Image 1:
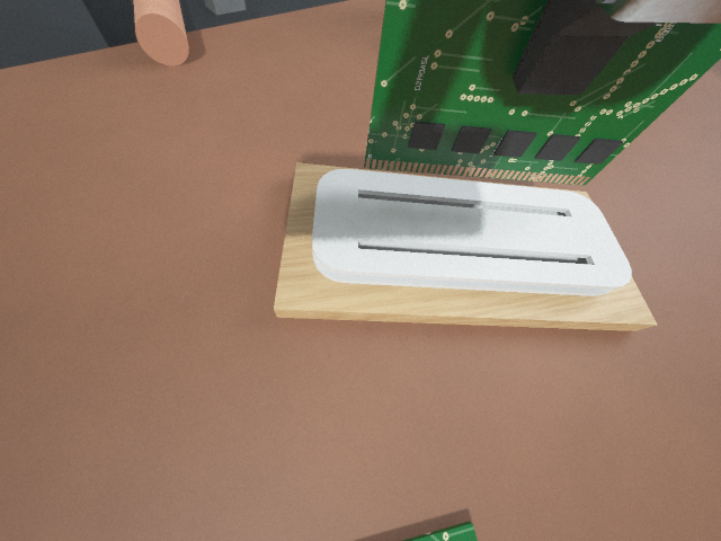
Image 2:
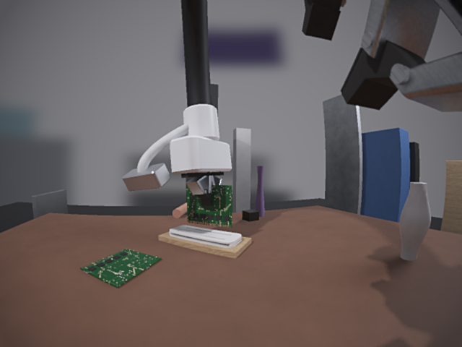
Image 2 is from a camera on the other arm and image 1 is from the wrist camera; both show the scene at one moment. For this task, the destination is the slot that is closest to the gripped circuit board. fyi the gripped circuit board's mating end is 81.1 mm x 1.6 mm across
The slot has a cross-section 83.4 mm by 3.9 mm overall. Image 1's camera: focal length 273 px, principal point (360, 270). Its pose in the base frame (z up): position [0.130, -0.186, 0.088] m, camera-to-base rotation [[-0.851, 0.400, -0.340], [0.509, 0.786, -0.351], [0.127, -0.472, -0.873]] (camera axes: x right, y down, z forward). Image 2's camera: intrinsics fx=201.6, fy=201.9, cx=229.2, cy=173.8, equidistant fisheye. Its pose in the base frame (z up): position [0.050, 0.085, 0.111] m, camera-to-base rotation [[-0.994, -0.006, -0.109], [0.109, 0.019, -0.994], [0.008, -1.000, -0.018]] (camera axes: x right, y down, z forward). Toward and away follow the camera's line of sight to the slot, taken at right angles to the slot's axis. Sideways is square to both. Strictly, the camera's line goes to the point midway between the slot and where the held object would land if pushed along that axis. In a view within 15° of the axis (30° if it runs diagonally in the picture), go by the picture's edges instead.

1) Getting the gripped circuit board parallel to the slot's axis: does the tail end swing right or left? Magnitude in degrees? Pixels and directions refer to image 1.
Right, 2°
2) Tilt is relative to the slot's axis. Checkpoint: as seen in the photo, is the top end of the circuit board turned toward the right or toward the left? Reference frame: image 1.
left
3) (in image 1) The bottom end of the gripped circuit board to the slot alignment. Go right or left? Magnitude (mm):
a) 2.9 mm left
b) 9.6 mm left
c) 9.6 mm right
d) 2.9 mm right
d
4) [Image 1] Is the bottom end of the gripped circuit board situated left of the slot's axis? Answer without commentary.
Yes
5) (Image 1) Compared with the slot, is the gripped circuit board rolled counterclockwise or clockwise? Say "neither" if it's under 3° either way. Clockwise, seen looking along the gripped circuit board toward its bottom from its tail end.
neither
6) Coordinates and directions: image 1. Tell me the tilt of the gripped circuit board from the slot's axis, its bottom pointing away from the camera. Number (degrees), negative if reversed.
0
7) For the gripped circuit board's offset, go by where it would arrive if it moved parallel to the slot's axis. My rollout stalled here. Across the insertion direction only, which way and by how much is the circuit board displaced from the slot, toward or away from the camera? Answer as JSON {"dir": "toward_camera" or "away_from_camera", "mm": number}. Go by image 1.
{"dir": "away_from_camera", "mm": 4.0}
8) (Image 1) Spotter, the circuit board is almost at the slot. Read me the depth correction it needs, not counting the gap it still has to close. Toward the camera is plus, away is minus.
+4.0 mm
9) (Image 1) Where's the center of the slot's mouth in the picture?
(469, 203)
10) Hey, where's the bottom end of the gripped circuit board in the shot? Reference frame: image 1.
(478, 176)
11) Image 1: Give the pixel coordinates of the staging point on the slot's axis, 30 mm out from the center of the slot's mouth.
(520, 129)
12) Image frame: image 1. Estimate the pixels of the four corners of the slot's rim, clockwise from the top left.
(358, 189), (568, 209), (572, 216), (358, 197)
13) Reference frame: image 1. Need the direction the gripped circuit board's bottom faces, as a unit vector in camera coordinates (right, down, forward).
[-0.10, 0.49, 0.87]
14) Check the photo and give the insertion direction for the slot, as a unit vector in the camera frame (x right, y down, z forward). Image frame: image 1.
[-0.13, 0.47, 0.87]
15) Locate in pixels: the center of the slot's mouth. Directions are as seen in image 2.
(207, 231)
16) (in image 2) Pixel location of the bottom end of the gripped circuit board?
(208, 225)
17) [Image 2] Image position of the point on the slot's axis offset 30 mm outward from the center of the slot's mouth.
(206, 212)
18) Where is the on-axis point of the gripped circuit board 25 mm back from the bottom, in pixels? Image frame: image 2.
(208, 209)
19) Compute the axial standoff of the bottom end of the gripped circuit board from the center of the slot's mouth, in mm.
8.8 mm
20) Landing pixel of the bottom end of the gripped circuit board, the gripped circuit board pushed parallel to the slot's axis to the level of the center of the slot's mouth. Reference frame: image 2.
(208, 230)
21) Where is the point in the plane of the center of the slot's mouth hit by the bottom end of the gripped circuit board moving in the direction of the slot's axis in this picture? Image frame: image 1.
(466, 193)
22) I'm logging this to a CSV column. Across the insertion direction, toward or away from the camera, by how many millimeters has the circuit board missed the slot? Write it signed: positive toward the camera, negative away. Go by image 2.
-4.3
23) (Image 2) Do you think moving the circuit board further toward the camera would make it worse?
No
